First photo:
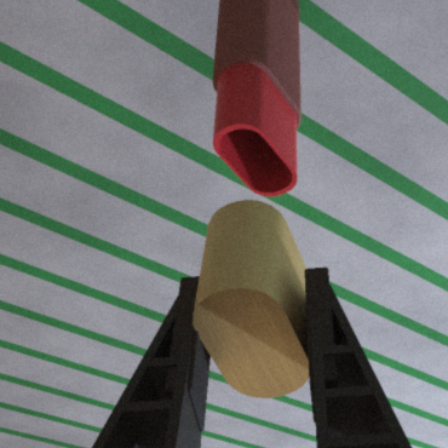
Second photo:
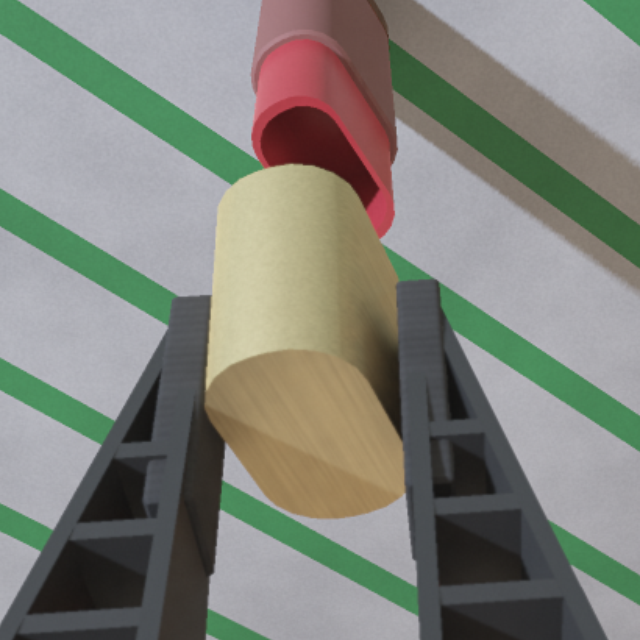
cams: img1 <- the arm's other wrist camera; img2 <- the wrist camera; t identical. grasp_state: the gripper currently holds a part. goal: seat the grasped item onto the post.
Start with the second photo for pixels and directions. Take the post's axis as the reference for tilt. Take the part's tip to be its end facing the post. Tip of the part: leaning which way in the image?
Left
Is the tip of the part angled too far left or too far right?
Too far left
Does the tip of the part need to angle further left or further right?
Further right
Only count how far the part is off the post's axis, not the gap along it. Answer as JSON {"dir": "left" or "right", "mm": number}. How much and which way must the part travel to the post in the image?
{"dir": "right", "mm": 1.5}
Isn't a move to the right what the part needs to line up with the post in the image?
Yes
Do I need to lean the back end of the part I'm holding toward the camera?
Yes.
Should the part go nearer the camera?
No
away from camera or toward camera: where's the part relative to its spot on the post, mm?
toward camera, 2.4 mm
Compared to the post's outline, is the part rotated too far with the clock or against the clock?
with
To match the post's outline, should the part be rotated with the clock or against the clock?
against
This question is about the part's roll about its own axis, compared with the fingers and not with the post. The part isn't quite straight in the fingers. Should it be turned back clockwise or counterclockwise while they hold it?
It should be turned back clockwise, 15 degrees.
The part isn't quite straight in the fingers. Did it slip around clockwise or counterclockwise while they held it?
It slipped around counterclockwise, 15 degrees.
